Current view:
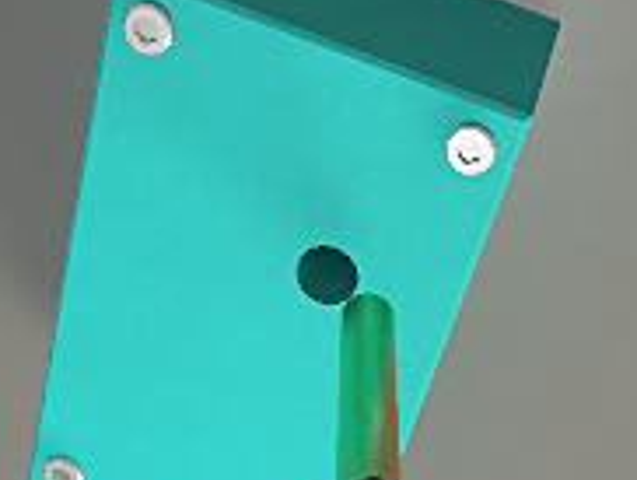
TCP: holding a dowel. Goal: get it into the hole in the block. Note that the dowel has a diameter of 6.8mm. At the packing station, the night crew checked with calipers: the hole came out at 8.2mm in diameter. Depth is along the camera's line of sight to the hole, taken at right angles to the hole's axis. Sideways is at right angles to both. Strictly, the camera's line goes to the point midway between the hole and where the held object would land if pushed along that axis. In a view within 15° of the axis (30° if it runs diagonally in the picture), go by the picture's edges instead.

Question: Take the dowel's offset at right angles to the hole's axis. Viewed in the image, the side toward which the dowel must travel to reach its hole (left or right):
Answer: Left
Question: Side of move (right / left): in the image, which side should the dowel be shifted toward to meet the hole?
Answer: Left
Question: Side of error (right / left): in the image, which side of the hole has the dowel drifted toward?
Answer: Right
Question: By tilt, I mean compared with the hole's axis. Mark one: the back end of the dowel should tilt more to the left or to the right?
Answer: left
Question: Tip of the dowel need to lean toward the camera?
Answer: Yes
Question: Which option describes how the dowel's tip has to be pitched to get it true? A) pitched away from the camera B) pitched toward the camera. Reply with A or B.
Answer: B
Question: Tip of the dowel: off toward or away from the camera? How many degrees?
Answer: Away, 9°
